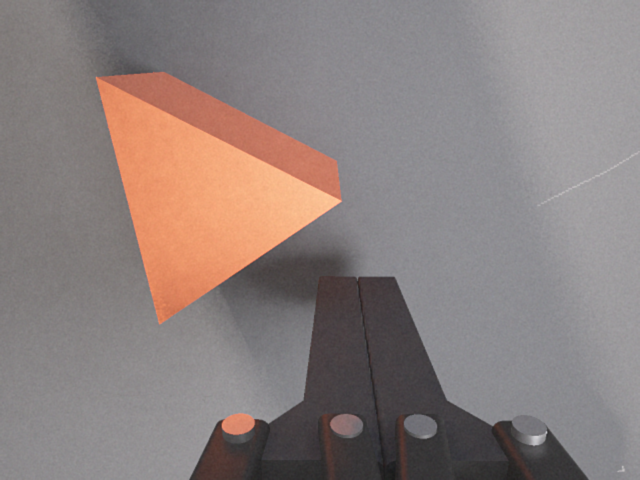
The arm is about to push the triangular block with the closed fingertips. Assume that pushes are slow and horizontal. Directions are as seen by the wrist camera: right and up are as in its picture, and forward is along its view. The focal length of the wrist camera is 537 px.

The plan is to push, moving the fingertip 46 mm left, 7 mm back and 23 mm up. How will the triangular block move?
It slides, and turns clockwise by about 35° (seen from above).

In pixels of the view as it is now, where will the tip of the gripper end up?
[169, 220]

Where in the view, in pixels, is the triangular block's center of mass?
[220, 182]

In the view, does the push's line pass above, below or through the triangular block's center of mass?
Below it

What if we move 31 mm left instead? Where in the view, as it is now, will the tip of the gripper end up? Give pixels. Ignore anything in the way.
[234, 313]

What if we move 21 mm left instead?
[273, 312]
